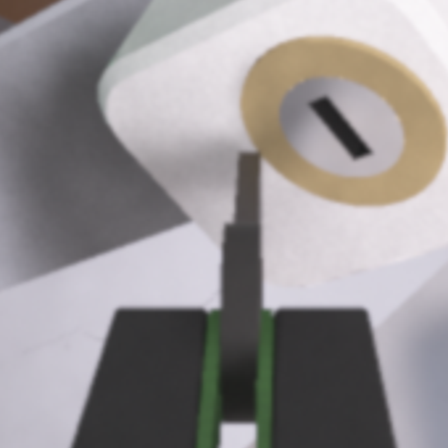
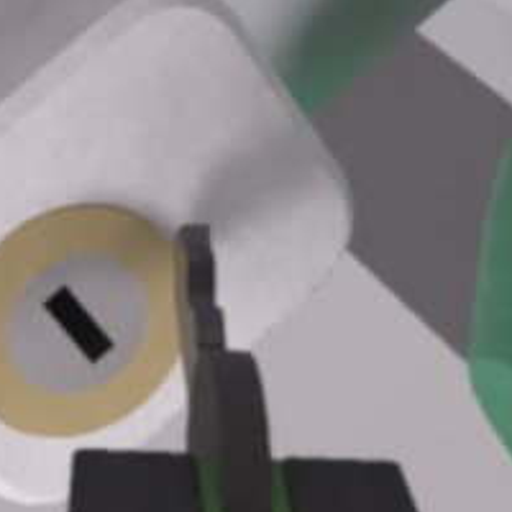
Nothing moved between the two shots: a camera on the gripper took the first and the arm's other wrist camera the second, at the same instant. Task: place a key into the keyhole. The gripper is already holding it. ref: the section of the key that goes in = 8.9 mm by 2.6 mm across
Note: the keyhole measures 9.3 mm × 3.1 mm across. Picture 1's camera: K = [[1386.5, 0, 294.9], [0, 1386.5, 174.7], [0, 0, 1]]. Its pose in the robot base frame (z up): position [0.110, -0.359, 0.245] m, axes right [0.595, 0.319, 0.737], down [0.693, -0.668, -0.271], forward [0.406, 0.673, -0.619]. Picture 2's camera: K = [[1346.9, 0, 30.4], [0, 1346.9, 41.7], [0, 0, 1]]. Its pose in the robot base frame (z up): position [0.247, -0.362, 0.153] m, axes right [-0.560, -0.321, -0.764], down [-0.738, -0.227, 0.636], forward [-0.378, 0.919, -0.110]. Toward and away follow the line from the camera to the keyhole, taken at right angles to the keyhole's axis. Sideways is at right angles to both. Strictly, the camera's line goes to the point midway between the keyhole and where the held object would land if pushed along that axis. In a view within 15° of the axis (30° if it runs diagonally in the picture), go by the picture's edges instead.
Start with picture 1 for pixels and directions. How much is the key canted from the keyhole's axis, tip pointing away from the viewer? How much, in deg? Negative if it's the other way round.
21
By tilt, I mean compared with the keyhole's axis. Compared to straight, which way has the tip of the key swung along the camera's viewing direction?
Away from the camera
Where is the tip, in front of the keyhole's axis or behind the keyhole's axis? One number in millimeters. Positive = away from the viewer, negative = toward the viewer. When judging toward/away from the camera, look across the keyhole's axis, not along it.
11
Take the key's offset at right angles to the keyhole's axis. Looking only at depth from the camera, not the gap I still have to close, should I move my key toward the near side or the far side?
Toward the near side.
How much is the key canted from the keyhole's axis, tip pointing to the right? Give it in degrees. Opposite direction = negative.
-12
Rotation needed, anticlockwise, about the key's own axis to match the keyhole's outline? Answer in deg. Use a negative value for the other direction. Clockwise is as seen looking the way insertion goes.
36
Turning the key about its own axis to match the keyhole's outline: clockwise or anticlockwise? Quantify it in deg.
anticlockwise, 36°
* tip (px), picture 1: [251, 172]
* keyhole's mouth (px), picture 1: [340, 128]
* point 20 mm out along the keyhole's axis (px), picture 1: [283, 251]
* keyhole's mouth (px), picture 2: [78, 324]
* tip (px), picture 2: [188, 241]
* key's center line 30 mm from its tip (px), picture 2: [223, 471]
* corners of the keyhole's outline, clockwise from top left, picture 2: [40, 303], [64, 283], [115, 345], [92, 365]
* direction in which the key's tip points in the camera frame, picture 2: [0.01, -0.48, 0.88]
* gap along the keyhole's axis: 2 mm
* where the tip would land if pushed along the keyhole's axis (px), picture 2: [180, 234]
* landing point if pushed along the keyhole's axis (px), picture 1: [256, 162]
